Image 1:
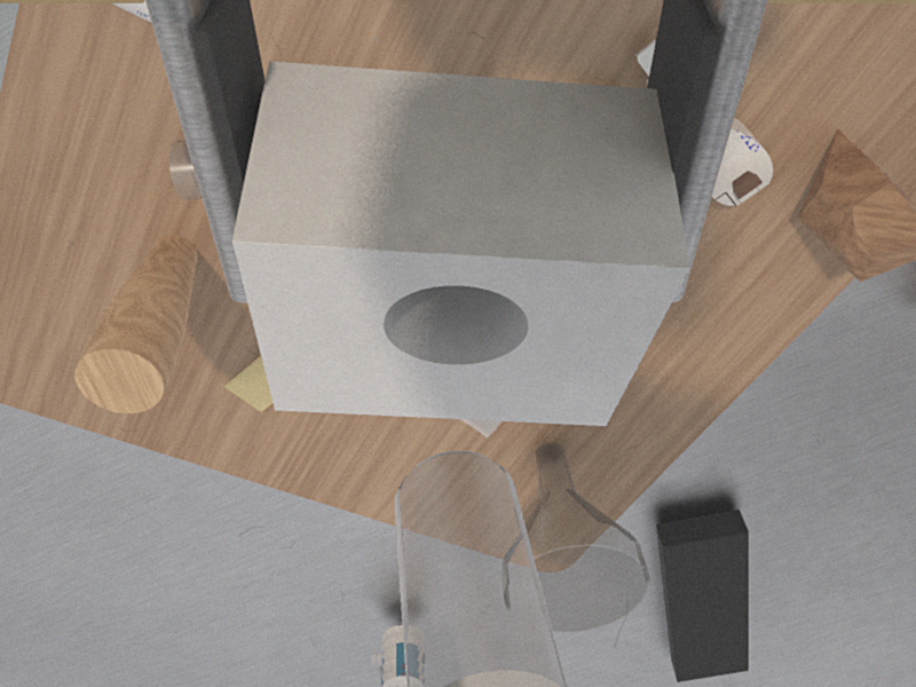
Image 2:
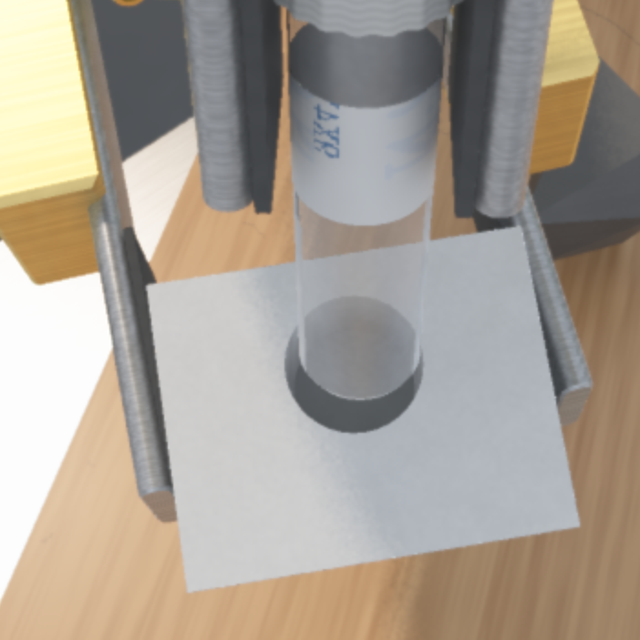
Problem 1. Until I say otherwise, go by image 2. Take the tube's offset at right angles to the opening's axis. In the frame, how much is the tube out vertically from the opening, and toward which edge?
2 mm, toward the bottom edge
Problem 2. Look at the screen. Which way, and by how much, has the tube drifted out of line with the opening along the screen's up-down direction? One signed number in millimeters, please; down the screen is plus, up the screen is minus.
+2 mm
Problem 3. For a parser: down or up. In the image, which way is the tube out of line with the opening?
down
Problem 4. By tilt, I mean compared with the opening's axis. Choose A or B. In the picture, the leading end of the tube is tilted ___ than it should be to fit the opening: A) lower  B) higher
A
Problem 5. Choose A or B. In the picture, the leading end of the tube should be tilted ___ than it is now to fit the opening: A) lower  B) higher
B
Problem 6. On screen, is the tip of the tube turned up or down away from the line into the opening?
down
